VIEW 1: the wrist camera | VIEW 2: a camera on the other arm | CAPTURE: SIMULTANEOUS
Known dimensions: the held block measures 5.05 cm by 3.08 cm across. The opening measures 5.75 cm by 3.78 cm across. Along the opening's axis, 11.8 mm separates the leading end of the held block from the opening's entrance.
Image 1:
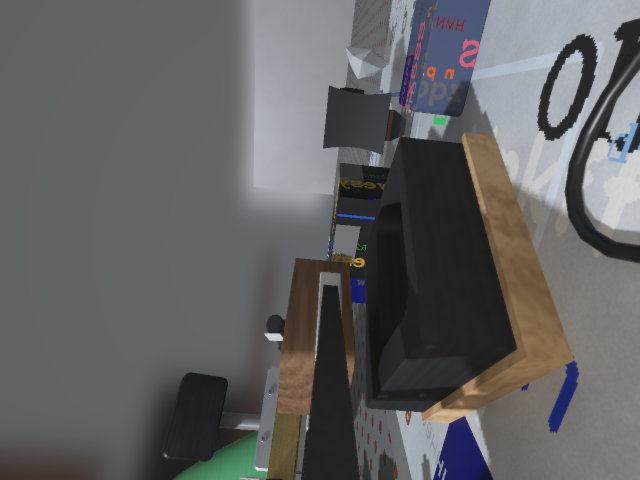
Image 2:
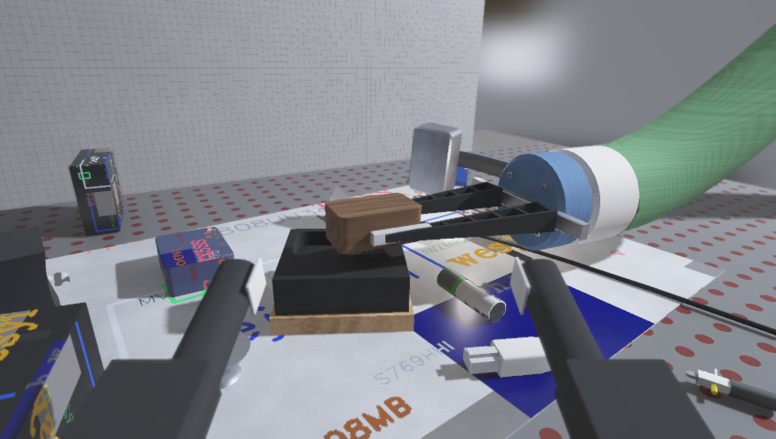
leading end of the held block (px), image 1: (346, 332)
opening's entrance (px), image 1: (388, 255)
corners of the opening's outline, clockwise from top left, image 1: (396, 159), (410, 305), (380, 353), (375, 225)
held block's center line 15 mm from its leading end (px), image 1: (305, 329)
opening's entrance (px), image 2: (339, 242)
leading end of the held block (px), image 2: (372, 238)
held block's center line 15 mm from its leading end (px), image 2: (372, 214)
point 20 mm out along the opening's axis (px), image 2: (338, 213)
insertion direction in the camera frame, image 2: [-0.02, 0.94, 0.35]
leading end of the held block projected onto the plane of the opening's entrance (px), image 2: (372, 256)
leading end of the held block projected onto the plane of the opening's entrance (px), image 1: (378, 335)
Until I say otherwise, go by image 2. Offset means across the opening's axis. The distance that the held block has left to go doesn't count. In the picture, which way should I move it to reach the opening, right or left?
left
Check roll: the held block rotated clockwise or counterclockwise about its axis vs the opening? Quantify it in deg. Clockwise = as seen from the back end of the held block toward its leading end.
21° counterclockwise
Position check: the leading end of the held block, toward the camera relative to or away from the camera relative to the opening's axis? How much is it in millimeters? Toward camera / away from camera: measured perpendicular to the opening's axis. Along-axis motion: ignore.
22 mm toward
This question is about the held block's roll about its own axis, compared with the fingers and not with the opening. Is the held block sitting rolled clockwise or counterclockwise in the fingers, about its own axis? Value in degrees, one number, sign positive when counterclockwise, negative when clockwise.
1
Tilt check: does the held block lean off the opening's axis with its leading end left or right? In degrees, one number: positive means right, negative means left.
0
